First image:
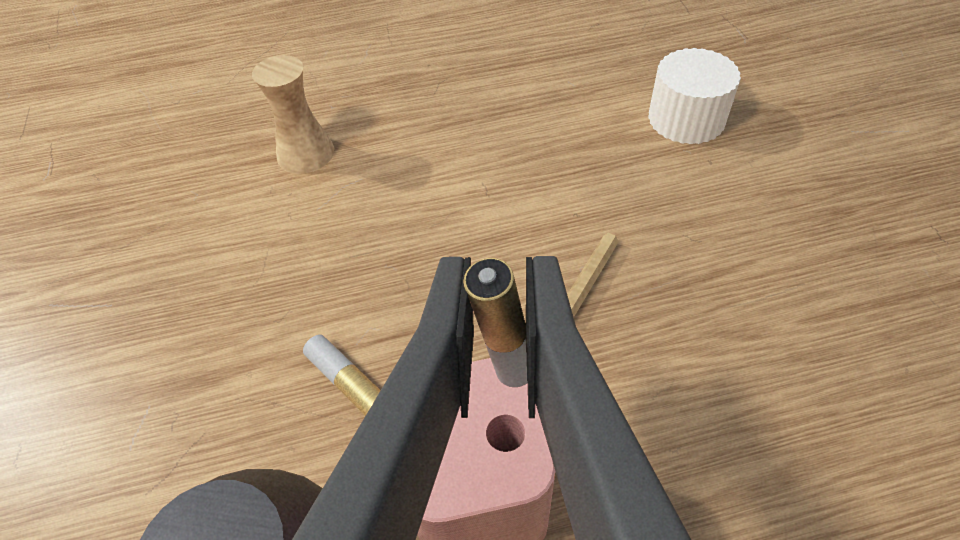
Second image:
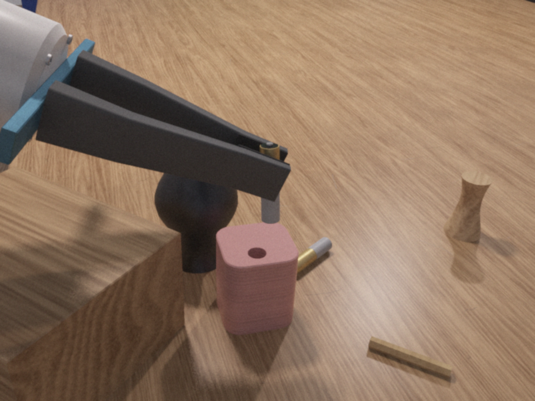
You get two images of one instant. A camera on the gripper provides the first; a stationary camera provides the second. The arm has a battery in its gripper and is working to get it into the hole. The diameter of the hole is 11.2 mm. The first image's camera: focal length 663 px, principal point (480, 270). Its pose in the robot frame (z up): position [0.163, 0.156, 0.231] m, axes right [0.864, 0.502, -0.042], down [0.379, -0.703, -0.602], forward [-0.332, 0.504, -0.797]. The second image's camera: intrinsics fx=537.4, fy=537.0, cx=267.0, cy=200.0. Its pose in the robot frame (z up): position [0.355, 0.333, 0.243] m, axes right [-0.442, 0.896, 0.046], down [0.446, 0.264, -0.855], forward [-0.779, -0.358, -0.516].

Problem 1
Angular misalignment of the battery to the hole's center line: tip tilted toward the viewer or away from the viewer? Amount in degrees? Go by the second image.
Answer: 7° toward

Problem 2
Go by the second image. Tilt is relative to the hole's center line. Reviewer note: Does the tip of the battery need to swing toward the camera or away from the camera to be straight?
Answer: The tip needs to swing 7° away from the camera.

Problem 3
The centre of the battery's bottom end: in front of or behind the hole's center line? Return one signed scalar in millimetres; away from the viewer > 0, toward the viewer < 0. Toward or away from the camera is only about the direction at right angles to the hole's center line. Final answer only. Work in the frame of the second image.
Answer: -2

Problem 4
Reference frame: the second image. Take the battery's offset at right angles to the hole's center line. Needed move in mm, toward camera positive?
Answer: -2 mm

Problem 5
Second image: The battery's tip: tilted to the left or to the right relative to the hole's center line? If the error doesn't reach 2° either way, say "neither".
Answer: right

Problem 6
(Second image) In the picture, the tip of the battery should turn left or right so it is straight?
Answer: left
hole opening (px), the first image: (505, 432)
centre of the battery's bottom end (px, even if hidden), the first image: (515, 369)
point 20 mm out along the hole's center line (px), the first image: (504, 401)
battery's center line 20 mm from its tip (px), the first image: (504, 332)
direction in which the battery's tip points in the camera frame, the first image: [0.17, 0.55, 0.82]
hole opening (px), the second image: (257, 253)
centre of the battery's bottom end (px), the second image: (270, 220)
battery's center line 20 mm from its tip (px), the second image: (270, 187)
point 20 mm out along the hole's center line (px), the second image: (258, 224)
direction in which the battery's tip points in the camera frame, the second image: [0.02, 0.92, 0.40]
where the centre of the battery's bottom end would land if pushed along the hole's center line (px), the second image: (268, 256)
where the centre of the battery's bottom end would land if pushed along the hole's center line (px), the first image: (515, 411)

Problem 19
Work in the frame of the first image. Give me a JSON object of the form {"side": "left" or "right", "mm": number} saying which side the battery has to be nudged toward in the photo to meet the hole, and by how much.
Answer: {"side": "left", "mm": 3}

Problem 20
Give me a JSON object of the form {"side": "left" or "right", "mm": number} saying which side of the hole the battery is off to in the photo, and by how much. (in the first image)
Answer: {"side": "right", "mm": 3}
